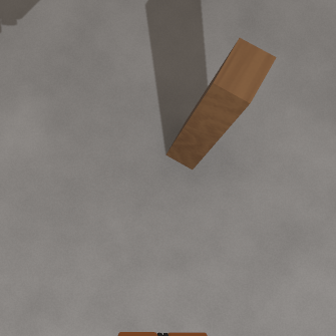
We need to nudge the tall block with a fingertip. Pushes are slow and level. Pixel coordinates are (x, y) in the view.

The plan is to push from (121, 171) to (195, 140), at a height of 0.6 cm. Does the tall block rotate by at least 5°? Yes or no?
No
